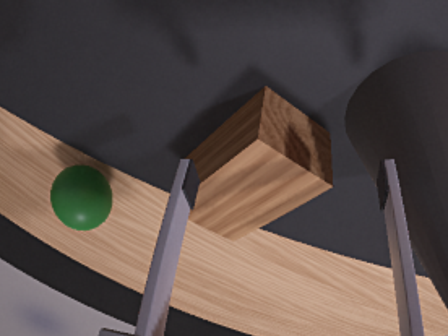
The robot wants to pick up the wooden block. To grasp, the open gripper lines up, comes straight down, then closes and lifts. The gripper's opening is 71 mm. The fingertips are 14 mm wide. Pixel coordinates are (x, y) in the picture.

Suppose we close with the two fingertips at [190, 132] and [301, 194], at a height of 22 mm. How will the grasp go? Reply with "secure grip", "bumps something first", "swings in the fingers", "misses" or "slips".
secure grip
